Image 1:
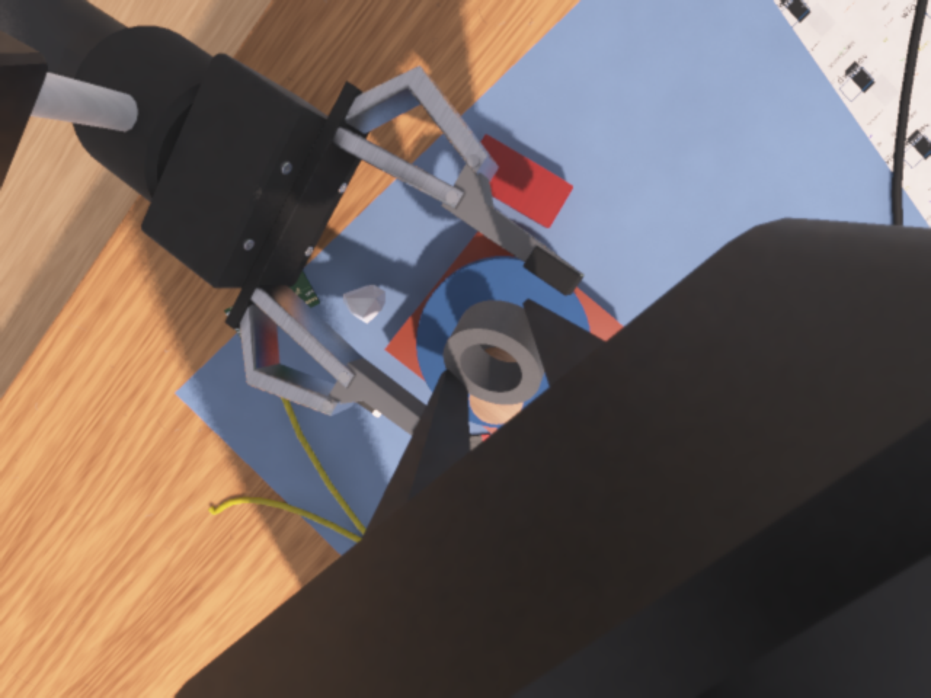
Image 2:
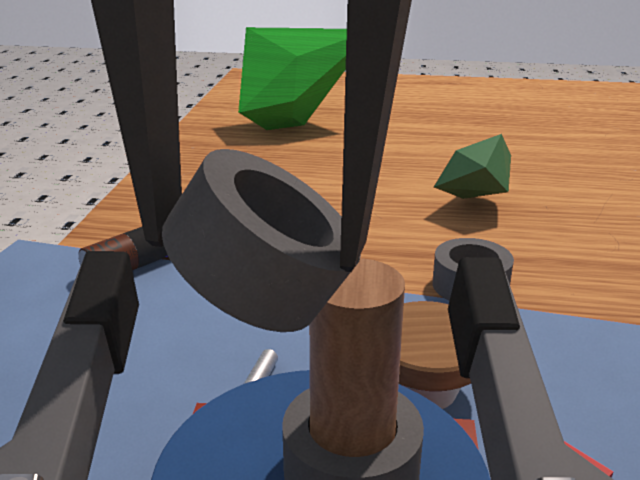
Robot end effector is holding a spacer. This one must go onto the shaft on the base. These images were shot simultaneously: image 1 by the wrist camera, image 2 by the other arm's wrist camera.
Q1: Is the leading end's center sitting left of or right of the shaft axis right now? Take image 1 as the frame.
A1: right

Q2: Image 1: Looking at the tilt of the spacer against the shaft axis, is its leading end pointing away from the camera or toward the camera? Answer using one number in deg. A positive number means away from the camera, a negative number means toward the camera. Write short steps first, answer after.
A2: Leading end at (504, 339)
10 mm back along its center line: (496, 357)
If it were straight, that would be at (505, 345)
The difference has a component of 12.5 px away from the camera
At about 2.78 px/mm, that's 12.5 / 2.78 = 4.5 mm
Its rear end leans asin(4.5 / 10) = 27° that way, so its leading end points toward the camera
Answer: -27

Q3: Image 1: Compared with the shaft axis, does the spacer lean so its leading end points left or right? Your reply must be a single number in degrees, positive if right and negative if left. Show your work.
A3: Leading end at (504, 339)
10 mm back along its center line: (496, 357)
If it were straight, that would be at (505, 345)
The difference has a component of 9.4 px left
At about 2.88 px/mm, that's 9.4 / 2.88 = 3.3 mm
Its rear end leans asin(3.3 / 10) = 19° that way, so its leading end points right
Answer: +19

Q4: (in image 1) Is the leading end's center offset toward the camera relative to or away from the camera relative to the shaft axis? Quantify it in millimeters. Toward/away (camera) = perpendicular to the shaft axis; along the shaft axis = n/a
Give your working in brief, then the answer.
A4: Image 1: leading end at (504, 339), shaft at (496, 399)
Image 2: leading end at (241, 268), shaft at (356, 281)
Let g be the gap along the axis, d the offset away from image 1's camera, and s the offset to the right in image 1
s ≈ 3.9 mm
In image 1 it looks -21.7 mm out along the axis: 0.33 g + 0.94 d - 0.03 s = -21.7
In image 2 it looks 1.9 mm out along the axis: 0.85 g + 0.33 d + 0.4 s = 1.9
Solving: g = 10.8 mm, d = -26.7 mm
Answer: toward, 26.7 mm
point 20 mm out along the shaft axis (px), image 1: (496, 417)
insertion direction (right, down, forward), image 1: [0.06, -0.24, 0.97]
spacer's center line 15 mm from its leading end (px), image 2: (281, 211)
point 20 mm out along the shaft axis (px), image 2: (359, 200)
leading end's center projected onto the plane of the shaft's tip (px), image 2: (244, 313)
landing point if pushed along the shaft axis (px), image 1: (504, 332)

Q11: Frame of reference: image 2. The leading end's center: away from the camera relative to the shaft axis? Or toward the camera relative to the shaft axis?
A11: toward
